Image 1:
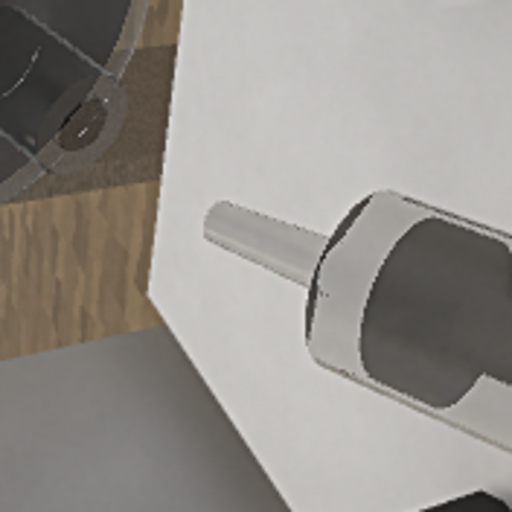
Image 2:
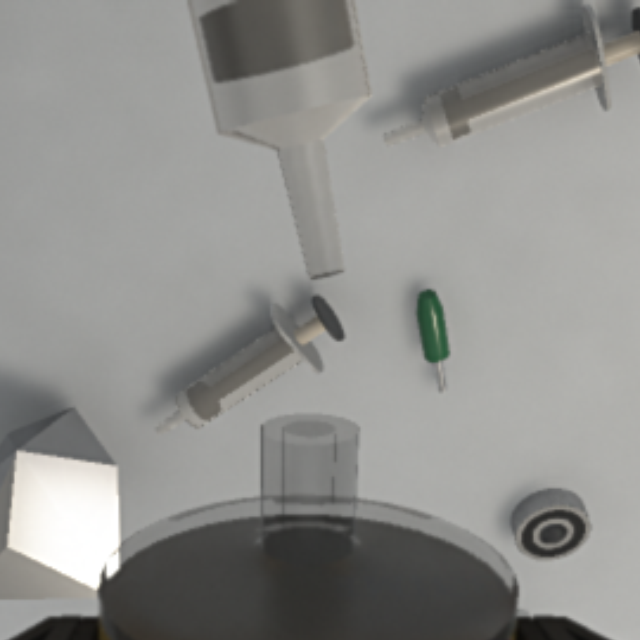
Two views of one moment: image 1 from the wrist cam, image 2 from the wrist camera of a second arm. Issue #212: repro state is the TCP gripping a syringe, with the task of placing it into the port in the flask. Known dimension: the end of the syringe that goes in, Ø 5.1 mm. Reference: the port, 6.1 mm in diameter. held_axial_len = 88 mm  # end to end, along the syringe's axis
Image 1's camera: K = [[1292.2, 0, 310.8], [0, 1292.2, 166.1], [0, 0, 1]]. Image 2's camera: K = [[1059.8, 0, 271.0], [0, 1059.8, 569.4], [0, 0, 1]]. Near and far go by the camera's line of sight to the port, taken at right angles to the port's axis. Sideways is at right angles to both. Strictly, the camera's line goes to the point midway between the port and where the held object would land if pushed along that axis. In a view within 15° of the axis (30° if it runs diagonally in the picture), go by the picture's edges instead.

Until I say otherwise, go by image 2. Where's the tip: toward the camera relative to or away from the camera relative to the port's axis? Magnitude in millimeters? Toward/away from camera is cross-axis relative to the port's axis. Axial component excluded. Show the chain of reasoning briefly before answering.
Image 2: tip at (326, 274), port at (309, 428)
Image 1: tip at (217, 221), port at (83, 125)
Let g be the gap along the axis, d the offset away from image 2's camera, and s the offset to the right in image 2
s ≈ 1.6 mm
In image 2 it looks 17.1 mm out along the axis: 0.95 g + 0.31 d = 17.1
In image 1 it looks -0.6 mm across the axis (down is positive): -0.66 d + 0.75 s = -0.6
Solving: g = 17.1 mm, d = 2.7 mm
So: away, 2.7 mm
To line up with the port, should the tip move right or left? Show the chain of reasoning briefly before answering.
Tip at (326, 274), port at (309, 428)
Gap along the axis ≈ 17.1 mm
Pushed straight in, it lands at (323, 421)
Its miss has a component of 13.5 px right
Scale that way ≈ 8.49 px/mm
Offset = 13.5 / 8.49 = 1.6 mm
So: left
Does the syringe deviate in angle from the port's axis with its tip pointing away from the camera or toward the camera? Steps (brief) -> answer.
If it were straight, the syringe would be seen about 80° from end-on
It's seen about 84° from end-on
Its back end leans 84 - 80 = 4° away from the camera, so its tip points toward the camera
So: toward
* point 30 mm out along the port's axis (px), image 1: (299, 293)
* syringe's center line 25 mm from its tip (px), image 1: (440, 312)
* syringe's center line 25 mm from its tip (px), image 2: (277, 32)
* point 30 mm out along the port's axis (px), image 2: (314, 153)
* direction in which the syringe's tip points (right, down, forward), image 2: [0.23, 0.91, 0.35]
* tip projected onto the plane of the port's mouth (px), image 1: (101, 132)
